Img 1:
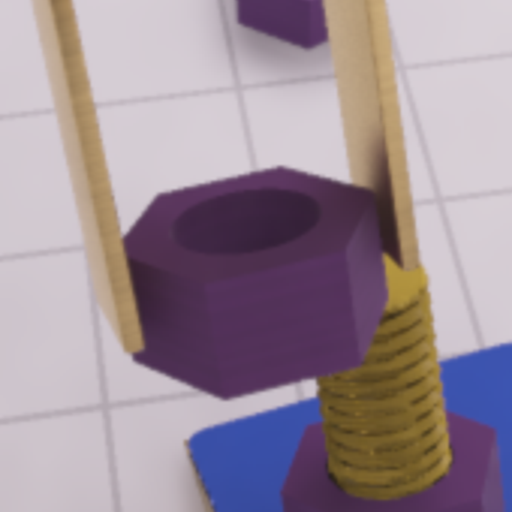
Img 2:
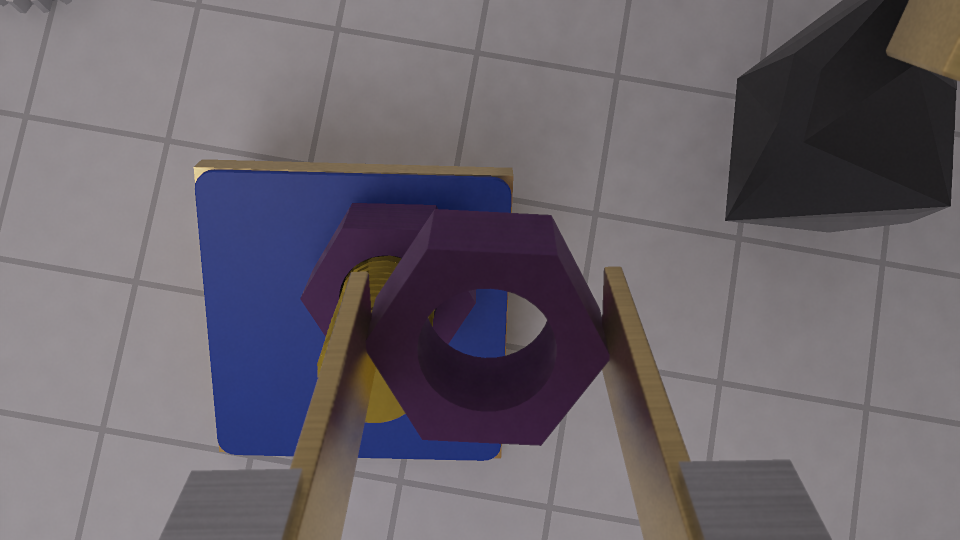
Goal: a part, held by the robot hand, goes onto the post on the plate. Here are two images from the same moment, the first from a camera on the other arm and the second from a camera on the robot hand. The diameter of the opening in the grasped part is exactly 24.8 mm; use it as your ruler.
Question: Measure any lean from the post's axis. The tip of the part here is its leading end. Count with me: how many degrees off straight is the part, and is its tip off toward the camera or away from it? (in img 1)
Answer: 2 degrees, toward the camera.

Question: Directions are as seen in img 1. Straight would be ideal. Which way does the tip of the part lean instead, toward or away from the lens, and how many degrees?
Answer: Toward the lens, 2°

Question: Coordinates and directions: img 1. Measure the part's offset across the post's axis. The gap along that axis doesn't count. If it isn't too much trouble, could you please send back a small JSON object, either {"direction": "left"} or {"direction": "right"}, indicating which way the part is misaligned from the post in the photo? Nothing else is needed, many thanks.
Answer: {"direction": "left"}

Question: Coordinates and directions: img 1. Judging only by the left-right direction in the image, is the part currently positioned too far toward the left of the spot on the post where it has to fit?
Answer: Yes

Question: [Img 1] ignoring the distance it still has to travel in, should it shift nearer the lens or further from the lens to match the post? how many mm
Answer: further from the lens, 26.3 mm

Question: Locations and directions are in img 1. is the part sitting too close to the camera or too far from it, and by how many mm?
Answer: too close to the camera, 26.3 mm
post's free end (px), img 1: (363, 276)
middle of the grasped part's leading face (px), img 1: (263, 331)
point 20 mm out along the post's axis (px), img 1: (349, 178)
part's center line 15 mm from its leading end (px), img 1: (250, 250)
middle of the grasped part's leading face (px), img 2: (487, 302)
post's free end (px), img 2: (371, 378)
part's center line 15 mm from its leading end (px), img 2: (487, 337)
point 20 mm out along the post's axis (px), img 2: (360, 428)
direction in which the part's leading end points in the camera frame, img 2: [0.02, -0.40, 0.92]
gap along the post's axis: 6.9 mm
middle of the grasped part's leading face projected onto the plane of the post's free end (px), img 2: (487, 288)
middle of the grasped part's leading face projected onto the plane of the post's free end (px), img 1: (269, 366)

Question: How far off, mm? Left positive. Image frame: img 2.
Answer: -22.1 mm

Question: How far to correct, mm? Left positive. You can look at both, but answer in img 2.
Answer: 22.1 mm
